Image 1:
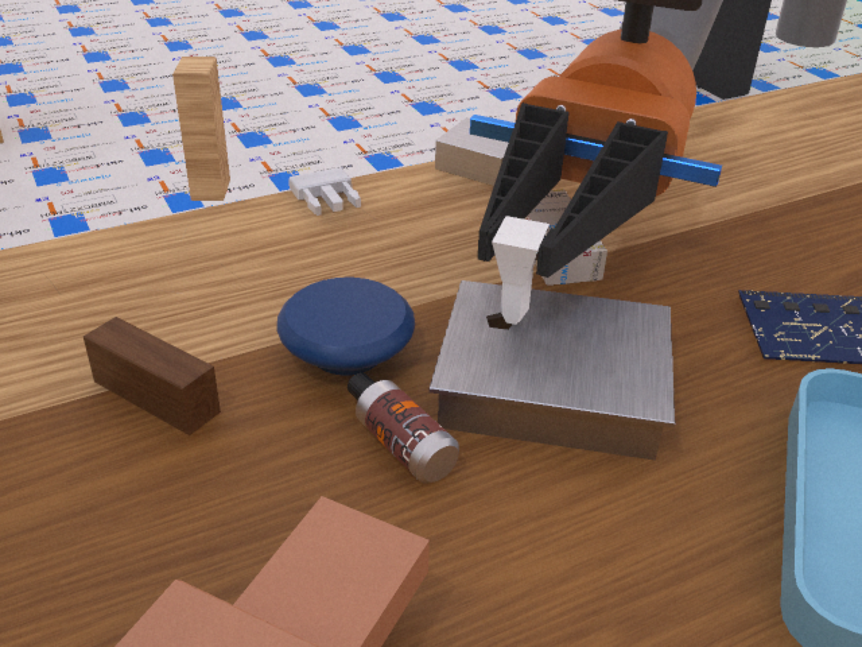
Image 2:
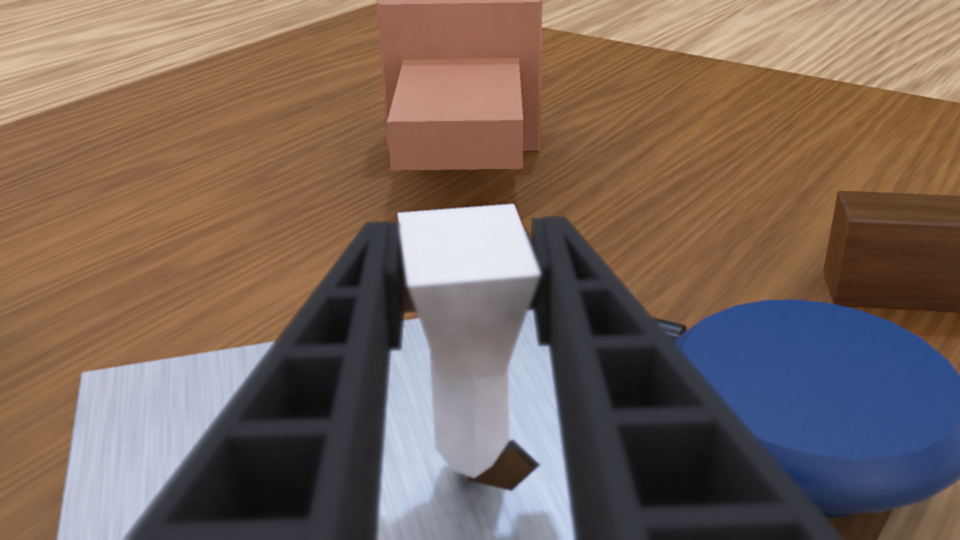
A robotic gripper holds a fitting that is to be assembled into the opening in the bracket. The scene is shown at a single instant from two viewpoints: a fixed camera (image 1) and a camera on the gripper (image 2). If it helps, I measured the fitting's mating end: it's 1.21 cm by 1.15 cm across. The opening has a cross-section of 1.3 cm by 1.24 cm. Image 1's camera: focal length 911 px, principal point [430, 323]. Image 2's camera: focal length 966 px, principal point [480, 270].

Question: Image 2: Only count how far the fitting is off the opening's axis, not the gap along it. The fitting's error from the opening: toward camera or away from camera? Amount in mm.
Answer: Toward camera, 1.3 mm.

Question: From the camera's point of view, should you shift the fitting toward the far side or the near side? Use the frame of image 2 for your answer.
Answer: The far side

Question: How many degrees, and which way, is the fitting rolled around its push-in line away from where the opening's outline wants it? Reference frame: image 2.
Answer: 7° clockwise.

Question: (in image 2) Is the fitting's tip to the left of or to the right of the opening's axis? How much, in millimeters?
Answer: left, 4.9 mm

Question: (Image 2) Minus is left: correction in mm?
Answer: 4.9 mm

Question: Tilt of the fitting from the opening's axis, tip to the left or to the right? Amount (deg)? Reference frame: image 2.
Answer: 0°

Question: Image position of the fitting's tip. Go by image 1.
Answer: [512, 319]

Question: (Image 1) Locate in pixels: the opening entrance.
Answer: [500, 321]

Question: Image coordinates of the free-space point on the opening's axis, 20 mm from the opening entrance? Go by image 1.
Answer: [504, 281]

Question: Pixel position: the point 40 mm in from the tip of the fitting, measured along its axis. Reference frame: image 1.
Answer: [520, 237]

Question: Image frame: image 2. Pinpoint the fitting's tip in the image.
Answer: [471, 463]

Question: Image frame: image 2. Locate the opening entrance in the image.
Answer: [500, 464]

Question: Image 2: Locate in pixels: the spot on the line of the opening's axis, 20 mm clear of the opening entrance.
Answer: [499, 367]

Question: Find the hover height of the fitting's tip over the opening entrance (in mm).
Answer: 1.4 mm

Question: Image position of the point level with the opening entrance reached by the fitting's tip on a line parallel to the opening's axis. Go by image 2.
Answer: [471, 470]

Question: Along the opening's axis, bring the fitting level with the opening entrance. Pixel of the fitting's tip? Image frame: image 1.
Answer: [512, 322]
